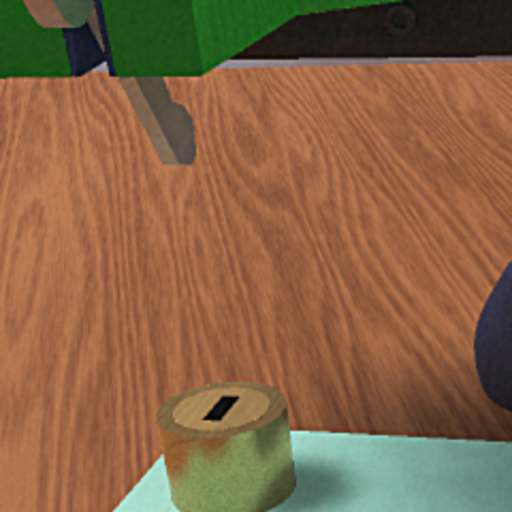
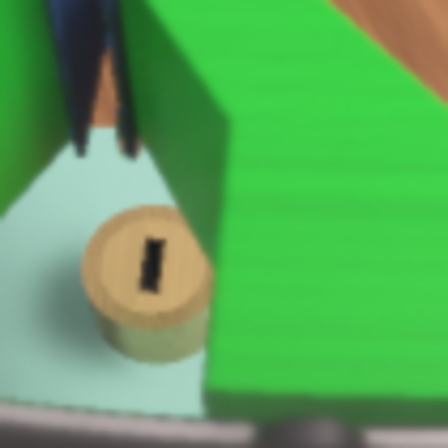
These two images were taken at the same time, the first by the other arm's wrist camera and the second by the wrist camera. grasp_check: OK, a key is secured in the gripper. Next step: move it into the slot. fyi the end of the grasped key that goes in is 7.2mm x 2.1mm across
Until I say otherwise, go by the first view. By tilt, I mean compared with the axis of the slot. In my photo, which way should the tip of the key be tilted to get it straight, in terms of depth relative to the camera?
Toward the camera
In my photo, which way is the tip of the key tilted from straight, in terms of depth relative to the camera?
Away from the camera
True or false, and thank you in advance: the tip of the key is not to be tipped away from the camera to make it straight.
True
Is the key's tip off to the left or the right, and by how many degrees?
The right, 14°
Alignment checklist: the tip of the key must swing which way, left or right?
left
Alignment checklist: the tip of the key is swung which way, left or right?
right
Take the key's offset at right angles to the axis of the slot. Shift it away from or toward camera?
Toward
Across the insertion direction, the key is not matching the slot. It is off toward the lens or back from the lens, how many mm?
Back from the lens, 2.8 mm.
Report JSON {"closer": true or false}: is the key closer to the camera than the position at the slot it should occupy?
{"closer": false}
